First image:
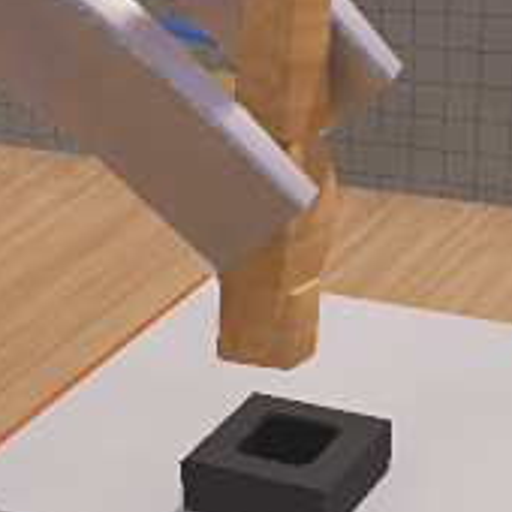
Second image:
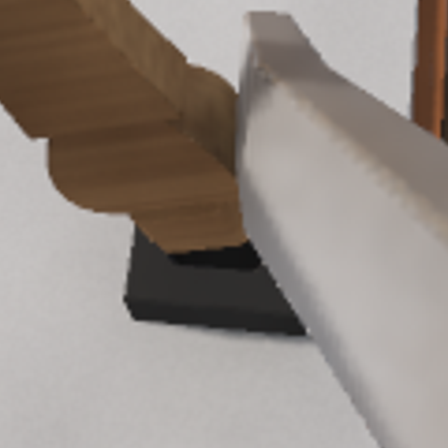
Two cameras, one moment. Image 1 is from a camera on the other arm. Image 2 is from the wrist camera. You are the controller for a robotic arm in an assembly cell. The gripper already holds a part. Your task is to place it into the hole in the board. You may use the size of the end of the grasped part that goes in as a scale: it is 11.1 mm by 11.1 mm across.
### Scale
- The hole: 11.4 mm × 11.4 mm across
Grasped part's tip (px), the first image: (266, 356)
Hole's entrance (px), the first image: (286, 438)
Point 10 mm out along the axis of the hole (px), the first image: (284, 374)
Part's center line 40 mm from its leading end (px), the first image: (285, 48)
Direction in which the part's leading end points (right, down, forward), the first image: [-0.02, 0.93, 0.36]
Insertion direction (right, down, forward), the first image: [0.09, 0.84, 0.53]
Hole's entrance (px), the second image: (221, 222)
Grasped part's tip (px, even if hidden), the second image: (206, 205)
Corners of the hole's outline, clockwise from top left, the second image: (181, 176), (271, 182), (261, 270), (169, 262)
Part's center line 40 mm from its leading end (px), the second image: (63, 51)
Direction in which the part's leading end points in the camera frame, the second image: [0.37, 0.51, 0.77]
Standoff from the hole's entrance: 12.2 mm
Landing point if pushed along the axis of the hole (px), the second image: (218, 242)
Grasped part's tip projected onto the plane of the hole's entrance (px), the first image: (269, 434)
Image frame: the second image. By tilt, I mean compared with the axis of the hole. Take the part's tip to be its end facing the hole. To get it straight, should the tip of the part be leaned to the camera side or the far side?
Lean it 5° to the far side.
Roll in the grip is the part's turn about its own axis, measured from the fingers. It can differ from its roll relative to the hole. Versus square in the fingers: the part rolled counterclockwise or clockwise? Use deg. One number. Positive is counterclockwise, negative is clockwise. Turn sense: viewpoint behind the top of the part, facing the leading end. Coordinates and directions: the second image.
1
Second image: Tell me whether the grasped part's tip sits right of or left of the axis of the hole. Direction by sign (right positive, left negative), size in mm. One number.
-1.0
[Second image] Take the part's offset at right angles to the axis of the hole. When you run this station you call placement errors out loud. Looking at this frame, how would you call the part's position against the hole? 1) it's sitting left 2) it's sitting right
1
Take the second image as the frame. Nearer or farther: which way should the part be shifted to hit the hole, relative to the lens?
Farther
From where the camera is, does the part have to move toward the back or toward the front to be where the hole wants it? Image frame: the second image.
back
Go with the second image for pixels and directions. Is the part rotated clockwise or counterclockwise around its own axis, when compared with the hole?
Counterclockwise
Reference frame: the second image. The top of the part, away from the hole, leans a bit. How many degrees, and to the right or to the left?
12° to the left
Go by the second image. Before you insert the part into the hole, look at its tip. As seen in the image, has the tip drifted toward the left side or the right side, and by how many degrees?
The right side, 12 degrees
